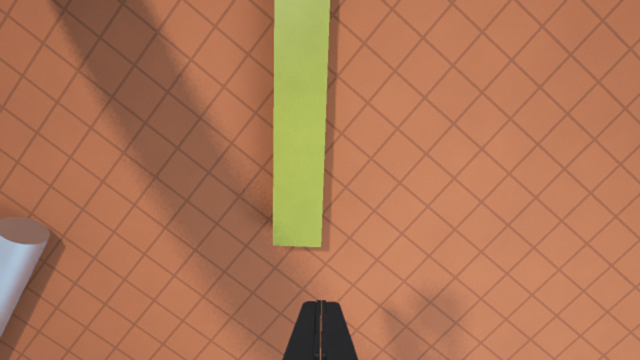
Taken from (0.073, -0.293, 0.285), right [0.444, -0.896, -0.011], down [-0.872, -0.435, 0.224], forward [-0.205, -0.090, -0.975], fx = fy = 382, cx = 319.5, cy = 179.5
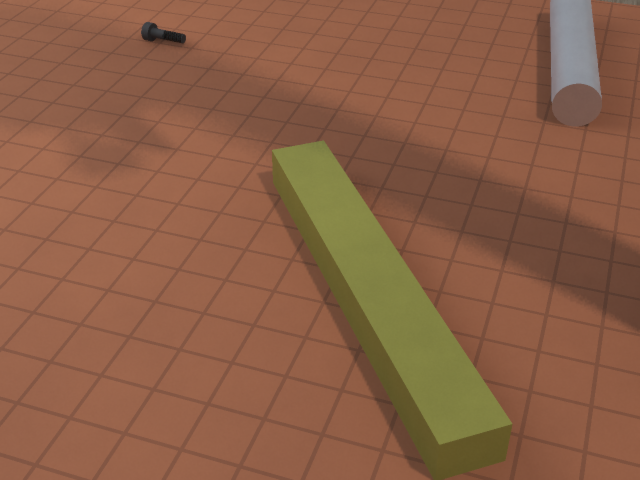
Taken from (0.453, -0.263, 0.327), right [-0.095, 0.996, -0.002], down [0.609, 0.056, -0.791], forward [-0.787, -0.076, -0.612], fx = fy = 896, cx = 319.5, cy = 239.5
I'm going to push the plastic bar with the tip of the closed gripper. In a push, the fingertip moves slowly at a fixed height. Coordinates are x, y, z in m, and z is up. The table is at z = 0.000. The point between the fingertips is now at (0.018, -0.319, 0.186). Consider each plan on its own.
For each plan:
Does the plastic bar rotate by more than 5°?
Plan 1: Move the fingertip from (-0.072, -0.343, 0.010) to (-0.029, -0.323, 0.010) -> No
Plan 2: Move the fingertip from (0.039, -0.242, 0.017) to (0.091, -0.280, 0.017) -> No
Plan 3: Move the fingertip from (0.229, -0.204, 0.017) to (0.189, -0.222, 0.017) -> No
